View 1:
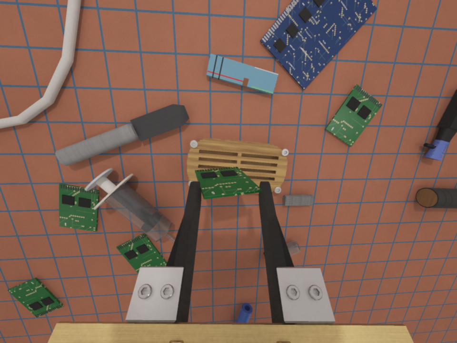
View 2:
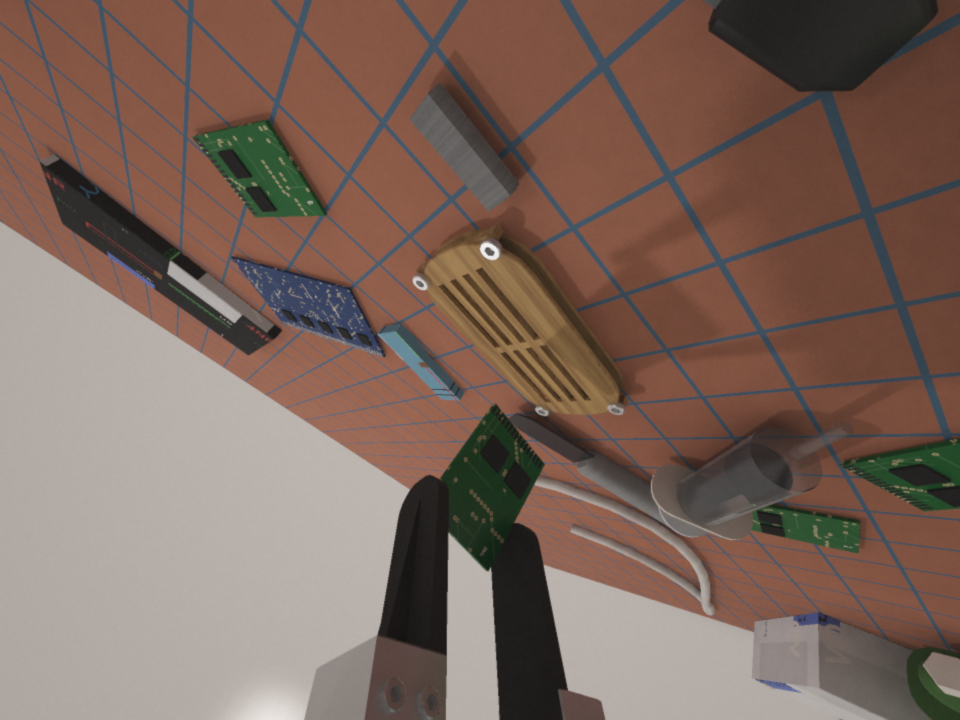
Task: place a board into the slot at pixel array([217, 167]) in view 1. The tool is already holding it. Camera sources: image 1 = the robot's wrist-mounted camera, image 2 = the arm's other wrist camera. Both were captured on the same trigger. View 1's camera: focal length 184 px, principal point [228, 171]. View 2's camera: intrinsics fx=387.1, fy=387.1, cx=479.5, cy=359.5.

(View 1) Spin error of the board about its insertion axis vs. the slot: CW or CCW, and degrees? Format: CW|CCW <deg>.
CCW 6.1

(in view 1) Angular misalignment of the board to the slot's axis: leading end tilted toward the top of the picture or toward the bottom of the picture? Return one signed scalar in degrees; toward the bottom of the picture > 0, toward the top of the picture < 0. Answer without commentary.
-2.5

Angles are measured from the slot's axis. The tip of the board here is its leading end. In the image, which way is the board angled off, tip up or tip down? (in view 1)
Tip up

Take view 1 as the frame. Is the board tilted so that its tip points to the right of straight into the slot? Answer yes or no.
no

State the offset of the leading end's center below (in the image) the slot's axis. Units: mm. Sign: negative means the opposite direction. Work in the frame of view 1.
-6.1

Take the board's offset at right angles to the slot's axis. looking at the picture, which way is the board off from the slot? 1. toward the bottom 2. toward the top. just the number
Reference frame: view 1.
2

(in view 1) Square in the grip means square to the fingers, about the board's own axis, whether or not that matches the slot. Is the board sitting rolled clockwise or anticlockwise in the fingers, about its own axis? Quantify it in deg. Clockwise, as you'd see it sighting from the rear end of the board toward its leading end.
Clockwise, 0.4°
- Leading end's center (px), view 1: [216, 169]
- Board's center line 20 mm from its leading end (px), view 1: [223, 178]
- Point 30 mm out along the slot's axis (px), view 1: [218, 178]
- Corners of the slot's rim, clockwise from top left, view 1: [198, 164], [236, 167], [236, 170], [198, 168]
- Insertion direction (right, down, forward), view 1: [-0.08, -0.29, 0.96]
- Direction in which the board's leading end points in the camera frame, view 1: [-0.27, -0.32, 0.91]
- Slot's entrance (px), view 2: [552, 375]
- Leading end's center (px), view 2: [519, 434]
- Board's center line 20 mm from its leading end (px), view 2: [494, 476]
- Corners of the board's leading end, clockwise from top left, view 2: [493, 403], [496, 402], [545, 464], [542, 464]
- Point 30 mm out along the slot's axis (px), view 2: [526, 440]
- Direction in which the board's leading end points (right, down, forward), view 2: [0.51, -0.62, 0.60]
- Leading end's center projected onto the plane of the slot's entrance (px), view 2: [542, 379]
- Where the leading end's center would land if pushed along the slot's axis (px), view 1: [216, 161]

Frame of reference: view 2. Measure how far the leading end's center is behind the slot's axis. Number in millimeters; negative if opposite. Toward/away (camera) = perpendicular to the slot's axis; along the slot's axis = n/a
5.5

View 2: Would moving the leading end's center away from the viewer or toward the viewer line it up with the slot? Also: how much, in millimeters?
Toward, 5.5 mm
